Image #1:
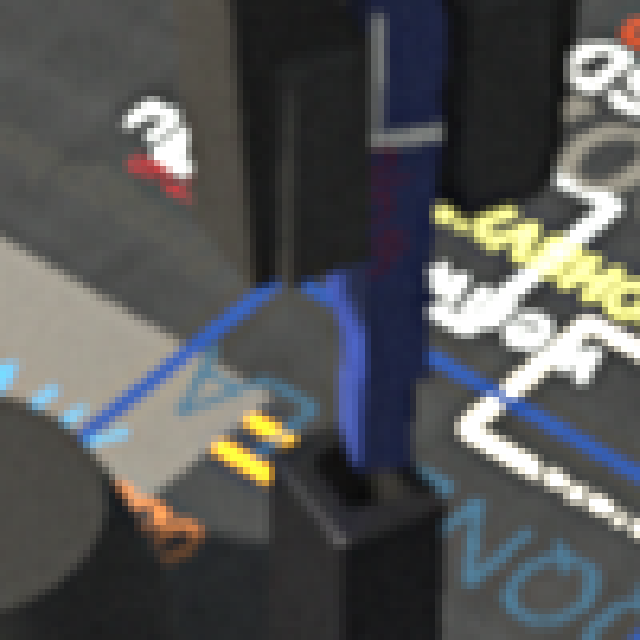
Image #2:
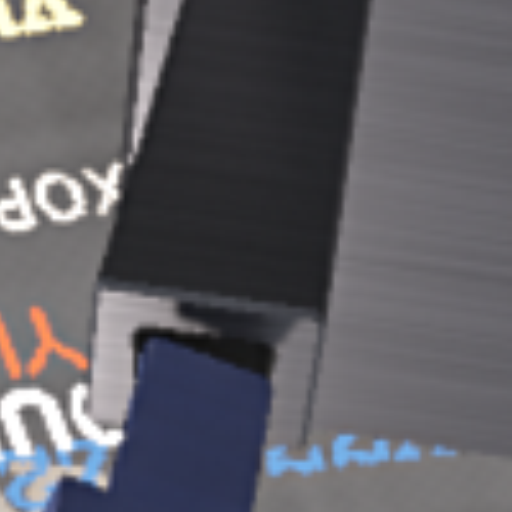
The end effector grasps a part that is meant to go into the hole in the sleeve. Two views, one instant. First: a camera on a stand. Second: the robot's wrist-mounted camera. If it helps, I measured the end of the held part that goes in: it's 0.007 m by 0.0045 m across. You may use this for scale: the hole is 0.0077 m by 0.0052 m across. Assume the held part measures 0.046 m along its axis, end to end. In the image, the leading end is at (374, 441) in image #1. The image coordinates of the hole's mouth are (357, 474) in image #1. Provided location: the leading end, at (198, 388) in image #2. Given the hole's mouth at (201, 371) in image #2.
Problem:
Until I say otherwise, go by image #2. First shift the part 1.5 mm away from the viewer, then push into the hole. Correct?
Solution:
No. Roll the part 15° anticlockwise, as seen from its back end. Then make that move, and guide it straight in.
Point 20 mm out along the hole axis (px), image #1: (361, 282)
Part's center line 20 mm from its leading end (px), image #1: (381, 247)
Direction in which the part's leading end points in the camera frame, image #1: [0.00, 0.67, 0.74]
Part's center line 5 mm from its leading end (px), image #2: (183, 456)
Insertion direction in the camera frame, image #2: [0.03, -0.46, 0.89]
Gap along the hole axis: 2.9 mm
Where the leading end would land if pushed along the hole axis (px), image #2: (206, 350)
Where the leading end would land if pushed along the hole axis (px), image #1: (374, 468)
